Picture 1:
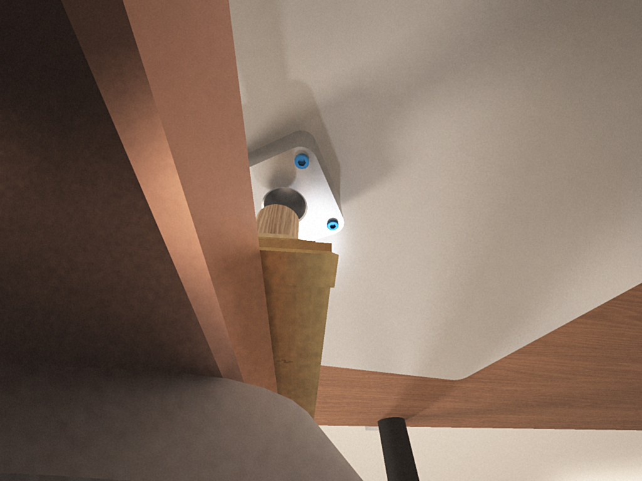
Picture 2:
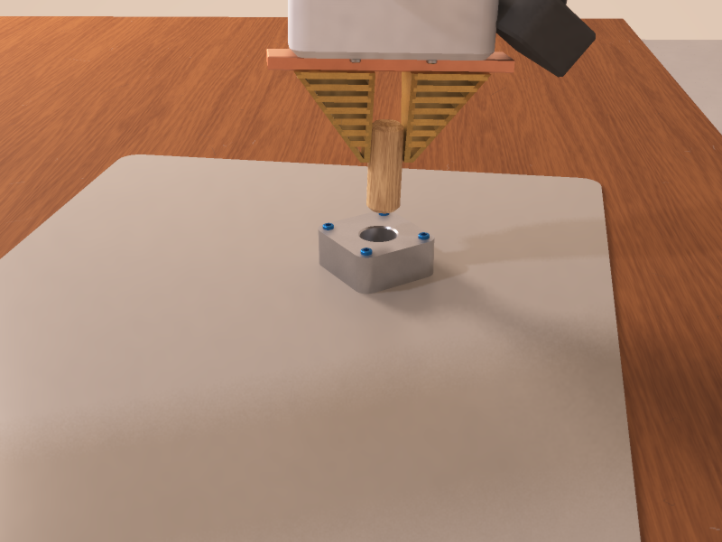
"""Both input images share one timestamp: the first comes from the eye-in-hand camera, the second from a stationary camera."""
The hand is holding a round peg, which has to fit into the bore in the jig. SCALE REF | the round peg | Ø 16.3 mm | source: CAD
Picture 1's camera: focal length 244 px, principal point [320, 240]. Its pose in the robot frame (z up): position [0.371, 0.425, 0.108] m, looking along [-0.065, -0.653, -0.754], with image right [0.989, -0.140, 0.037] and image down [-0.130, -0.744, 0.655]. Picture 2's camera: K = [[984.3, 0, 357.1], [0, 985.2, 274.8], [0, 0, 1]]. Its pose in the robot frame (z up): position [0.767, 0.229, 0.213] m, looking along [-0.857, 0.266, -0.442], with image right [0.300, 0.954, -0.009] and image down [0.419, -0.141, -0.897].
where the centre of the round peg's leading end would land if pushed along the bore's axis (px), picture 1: [281, 202]
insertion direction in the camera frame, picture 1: [-0.04, -0.66, 0.75]
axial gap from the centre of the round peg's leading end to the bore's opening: 12.5 mm
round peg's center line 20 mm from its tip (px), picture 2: [384, 169]
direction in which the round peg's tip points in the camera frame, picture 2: [-0.03, 0.90, 0.43]
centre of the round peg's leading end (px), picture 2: [383, 208]

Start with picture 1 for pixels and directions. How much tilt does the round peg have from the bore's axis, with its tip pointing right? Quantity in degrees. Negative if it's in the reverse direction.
1
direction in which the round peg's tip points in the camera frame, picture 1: [-0.04, -0.62, 0.78]
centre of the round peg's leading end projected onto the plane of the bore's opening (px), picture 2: [383, 232]

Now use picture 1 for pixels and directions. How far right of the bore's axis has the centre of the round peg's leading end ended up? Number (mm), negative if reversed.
-1.8

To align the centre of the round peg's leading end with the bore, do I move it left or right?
right
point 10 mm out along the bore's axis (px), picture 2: [378, 214]
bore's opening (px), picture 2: [378, 233]
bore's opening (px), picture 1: [284, 207]
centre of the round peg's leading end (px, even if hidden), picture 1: [278, 220]
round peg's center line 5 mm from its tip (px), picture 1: [277, 227]

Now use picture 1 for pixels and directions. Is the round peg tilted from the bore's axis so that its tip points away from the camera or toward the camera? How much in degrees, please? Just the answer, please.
2° away

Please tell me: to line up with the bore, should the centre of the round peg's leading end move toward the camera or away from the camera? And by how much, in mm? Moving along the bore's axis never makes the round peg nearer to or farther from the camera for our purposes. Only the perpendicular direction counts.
2.2 mm away

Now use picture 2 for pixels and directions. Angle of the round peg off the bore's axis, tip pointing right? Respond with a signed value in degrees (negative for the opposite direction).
-2
